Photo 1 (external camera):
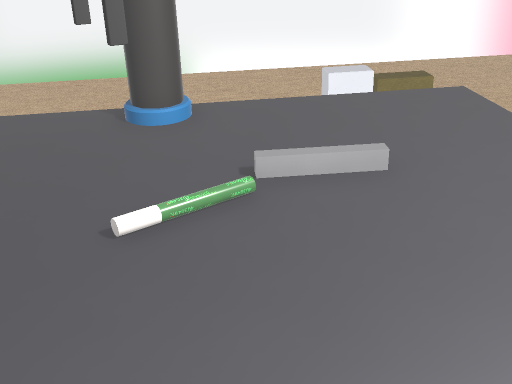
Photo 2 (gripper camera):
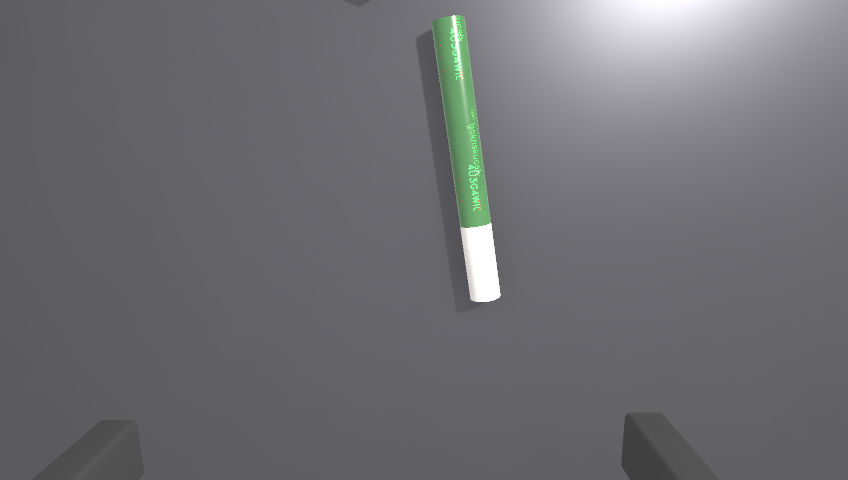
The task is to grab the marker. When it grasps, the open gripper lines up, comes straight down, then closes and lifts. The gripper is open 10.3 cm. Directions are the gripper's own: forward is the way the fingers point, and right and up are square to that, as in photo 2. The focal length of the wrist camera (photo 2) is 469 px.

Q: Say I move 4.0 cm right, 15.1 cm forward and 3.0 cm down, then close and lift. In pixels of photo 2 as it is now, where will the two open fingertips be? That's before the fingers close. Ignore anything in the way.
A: (386, 318) and (576, 315)

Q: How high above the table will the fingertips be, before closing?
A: 0.8 cm

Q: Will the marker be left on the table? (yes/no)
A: yes

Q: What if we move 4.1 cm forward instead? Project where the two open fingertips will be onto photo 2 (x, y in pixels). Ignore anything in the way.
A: (222, 360) and (565, 355)

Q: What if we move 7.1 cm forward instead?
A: (256, 323) and (541, 318)
